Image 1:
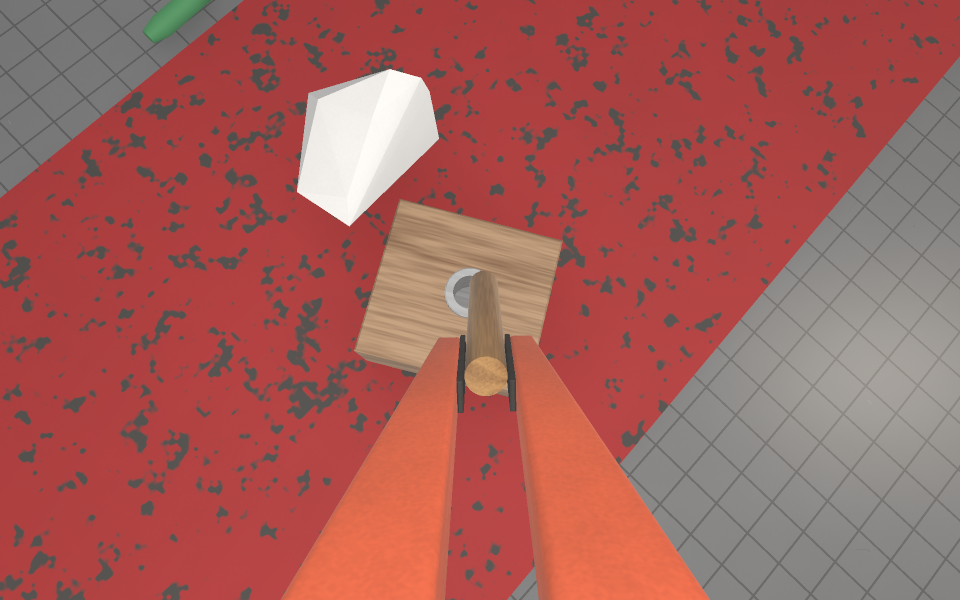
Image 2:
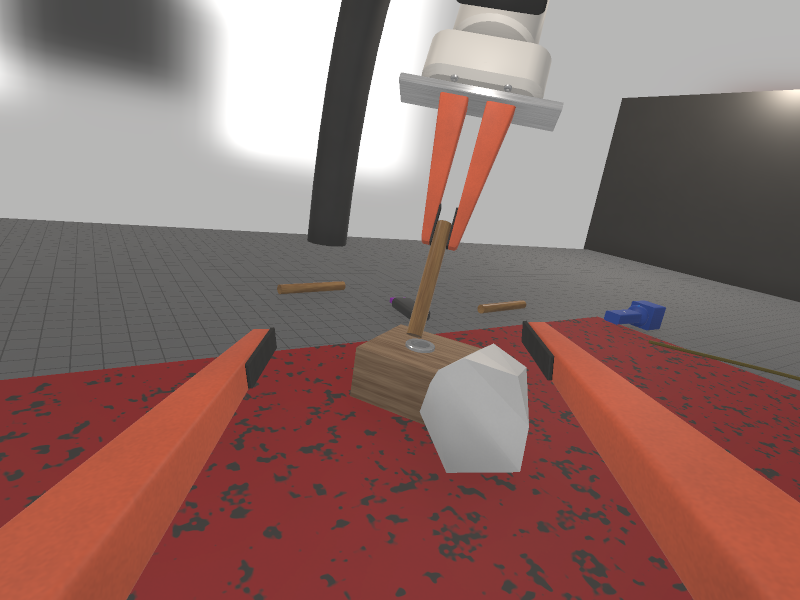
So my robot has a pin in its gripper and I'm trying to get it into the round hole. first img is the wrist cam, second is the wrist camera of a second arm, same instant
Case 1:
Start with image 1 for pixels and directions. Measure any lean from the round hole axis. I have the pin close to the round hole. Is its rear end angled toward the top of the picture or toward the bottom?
Bottom
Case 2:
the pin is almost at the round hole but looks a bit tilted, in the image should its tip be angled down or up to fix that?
its tip should be angled down.
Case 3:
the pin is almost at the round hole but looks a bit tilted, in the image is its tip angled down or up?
its tip is angled up.
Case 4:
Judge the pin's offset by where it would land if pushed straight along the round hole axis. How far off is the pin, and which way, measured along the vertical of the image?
1.6 mm toward the top
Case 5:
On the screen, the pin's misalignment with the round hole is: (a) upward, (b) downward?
(a) upward
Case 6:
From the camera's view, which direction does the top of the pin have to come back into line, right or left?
Right
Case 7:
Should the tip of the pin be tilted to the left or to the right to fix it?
The tip should be tilted to the left.
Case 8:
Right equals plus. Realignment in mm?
-4.3 mm
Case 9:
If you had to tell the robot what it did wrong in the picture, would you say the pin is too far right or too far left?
I'd say it's too far right.
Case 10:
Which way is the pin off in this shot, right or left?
It's off to the right.
